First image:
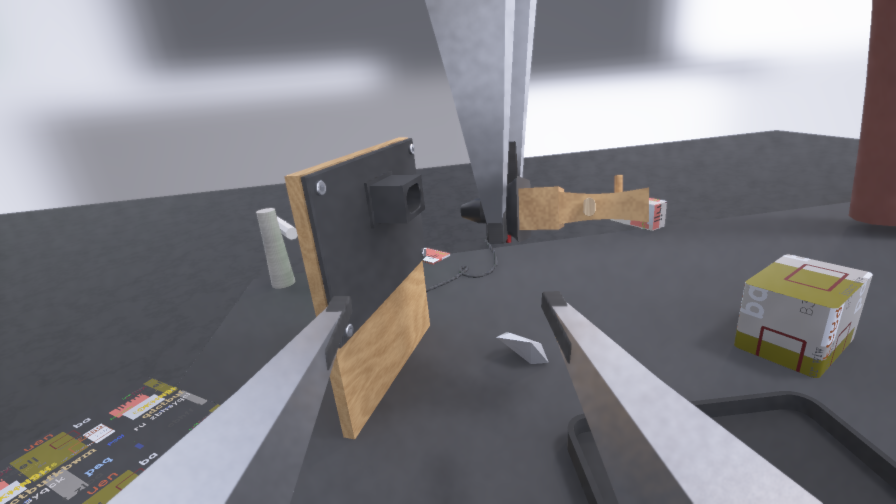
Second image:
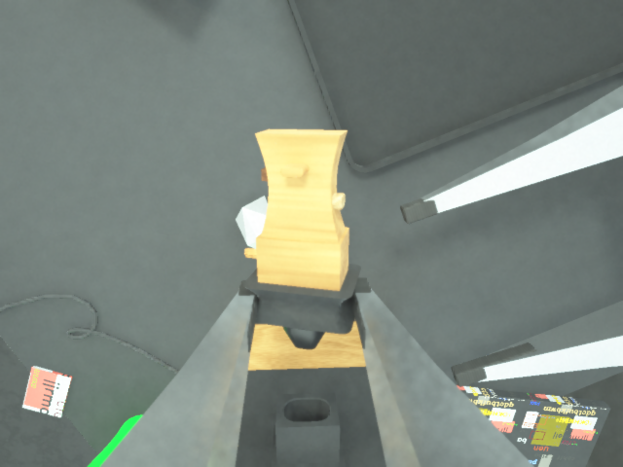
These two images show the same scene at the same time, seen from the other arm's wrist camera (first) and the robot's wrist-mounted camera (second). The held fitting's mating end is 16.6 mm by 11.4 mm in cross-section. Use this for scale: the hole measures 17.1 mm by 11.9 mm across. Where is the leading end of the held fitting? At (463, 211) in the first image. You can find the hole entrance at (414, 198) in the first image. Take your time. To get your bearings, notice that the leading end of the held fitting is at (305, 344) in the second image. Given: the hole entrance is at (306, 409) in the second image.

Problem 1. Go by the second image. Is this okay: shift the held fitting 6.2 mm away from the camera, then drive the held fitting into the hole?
No. That move goes the wrong way. Swing the held fitting's tail end 2 degrees away from the camera, pivoting on its tip. Roll it 16 degrees counterclockwise, as seen from its tail end. Shift the held fitting 6.2 mm toward the camera. Then guide it straight in.
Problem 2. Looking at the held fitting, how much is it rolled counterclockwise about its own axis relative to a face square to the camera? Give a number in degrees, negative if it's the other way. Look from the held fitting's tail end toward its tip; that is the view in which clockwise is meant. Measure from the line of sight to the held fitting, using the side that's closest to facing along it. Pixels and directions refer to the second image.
-15
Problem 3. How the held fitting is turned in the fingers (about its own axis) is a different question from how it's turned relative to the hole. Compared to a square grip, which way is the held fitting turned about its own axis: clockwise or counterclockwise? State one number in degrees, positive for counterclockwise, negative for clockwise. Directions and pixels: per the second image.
-16
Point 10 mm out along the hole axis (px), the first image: (434, 198)
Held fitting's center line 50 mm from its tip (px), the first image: (575, 207)
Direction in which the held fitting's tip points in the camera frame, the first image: [-0.95, 0.01, 0.32]
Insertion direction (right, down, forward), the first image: [-0.95, -0.03, 0.31]
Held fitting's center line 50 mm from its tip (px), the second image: (303, 216)
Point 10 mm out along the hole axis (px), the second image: (306, 386)
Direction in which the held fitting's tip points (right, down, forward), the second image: [0.01, 0.94, 0.34]
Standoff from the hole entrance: 23.8 mm
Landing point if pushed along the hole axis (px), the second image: (306, 397)
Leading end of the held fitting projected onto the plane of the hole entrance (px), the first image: (416, 210)
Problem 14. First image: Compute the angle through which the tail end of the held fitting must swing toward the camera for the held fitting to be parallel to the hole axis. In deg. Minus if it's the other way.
-1
